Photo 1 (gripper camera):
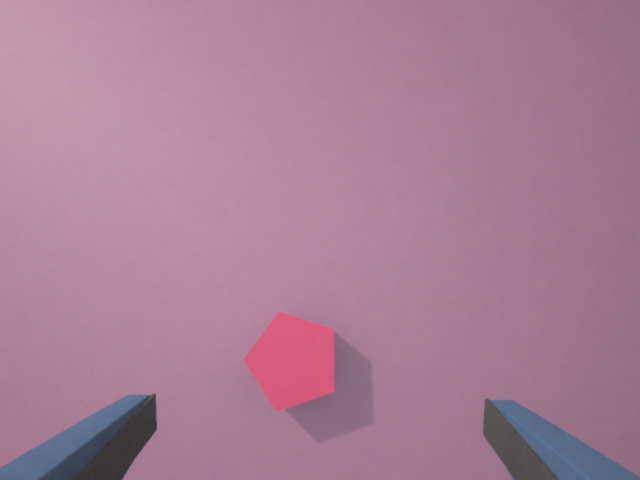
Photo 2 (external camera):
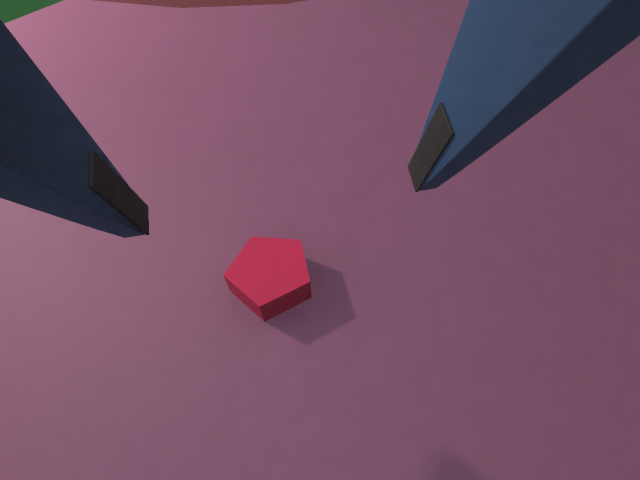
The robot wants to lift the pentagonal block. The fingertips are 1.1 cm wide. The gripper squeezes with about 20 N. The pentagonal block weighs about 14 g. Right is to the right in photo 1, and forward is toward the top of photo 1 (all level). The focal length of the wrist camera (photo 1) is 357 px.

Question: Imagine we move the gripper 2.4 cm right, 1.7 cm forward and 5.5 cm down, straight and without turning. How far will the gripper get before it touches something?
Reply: About 5.8 cm

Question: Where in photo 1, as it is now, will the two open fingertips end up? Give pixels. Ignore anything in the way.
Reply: [272, 343] and [478, 346]

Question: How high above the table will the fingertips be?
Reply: 1.1 cm

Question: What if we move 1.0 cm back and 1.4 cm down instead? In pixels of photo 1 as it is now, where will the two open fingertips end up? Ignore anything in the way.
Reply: [171, 438] and [466, 443]

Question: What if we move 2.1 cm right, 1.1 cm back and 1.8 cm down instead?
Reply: [243, 437] and [528, 441]

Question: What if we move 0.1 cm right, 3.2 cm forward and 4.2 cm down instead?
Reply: [211, 307] and [430, 310]

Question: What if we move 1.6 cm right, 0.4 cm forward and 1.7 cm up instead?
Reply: [195, 408] and [583, 414]
